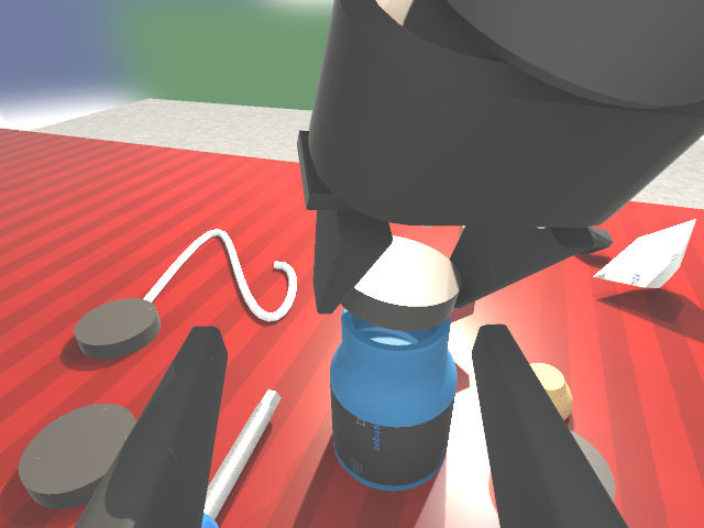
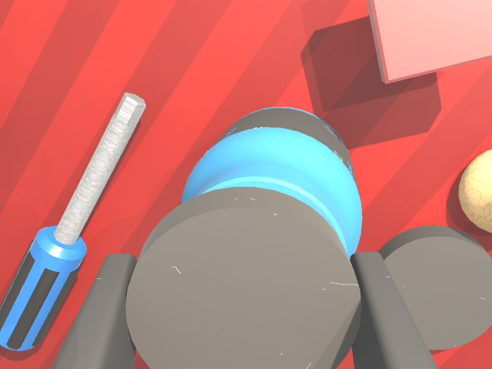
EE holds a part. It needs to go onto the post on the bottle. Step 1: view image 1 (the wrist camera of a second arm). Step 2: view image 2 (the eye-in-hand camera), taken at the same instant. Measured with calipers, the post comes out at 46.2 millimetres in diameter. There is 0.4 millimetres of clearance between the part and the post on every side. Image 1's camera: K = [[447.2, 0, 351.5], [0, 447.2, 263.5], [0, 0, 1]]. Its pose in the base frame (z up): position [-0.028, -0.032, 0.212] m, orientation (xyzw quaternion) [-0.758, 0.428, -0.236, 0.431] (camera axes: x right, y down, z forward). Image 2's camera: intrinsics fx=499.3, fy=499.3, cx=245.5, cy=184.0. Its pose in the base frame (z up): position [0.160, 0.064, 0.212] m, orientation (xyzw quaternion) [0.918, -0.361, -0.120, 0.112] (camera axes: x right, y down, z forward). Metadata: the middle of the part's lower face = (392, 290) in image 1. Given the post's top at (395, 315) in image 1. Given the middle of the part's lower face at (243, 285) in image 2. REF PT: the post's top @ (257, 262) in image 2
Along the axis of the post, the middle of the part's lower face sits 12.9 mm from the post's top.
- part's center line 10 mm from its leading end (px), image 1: (397, 270)
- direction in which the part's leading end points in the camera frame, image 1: [-0.15, 0.84, 0.53]
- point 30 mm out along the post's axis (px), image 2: (240, 328)
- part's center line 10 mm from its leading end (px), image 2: (243, 310)
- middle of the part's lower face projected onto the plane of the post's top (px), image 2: (250, 261)
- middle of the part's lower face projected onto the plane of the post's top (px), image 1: (391, 315)

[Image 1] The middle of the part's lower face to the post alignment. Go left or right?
right

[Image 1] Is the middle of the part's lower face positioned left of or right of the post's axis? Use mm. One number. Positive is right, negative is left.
-1.7

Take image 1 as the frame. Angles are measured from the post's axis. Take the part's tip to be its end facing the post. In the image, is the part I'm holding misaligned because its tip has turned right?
No

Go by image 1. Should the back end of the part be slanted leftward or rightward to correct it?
It should be slanted leftward.

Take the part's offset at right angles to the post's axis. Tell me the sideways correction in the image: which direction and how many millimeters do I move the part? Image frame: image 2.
Right, 1.8 mm
